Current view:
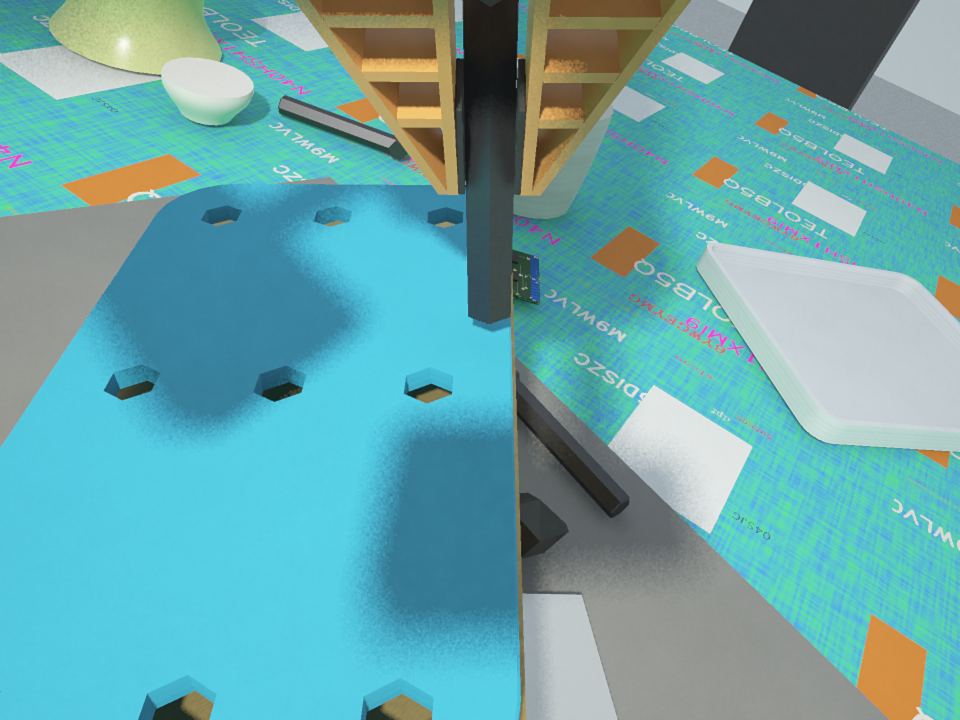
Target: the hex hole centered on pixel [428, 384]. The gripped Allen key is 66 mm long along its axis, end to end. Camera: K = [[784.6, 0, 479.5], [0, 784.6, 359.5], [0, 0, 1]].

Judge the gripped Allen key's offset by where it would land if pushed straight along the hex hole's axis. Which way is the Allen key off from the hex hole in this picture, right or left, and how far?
Right, 11.6 mm
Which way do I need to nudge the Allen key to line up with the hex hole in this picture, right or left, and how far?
Left, 11.6 mm
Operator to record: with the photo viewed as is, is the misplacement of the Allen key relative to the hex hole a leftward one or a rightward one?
Rightward
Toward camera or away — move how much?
13.7 mm toward the camera.
